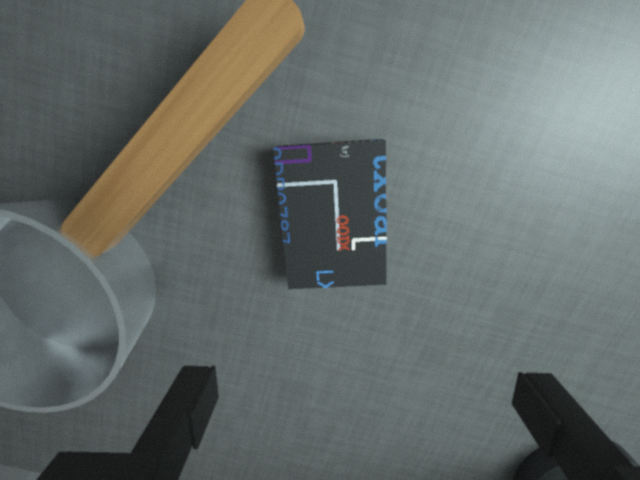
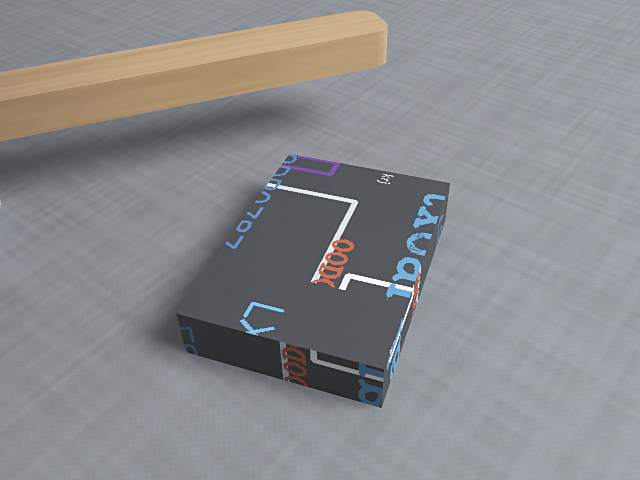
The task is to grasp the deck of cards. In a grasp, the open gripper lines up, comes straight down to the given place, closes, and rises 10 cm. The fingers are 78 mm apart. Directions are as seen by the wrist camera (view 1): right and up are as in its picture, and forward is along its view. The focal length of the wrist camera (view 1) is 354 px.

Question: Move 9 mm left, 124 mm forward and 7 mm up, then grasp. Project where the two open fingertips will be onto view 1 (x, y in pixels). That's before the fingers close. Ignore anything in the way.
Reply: (261, 289) and (388, 291)

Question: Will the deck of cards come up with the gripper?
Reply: No.
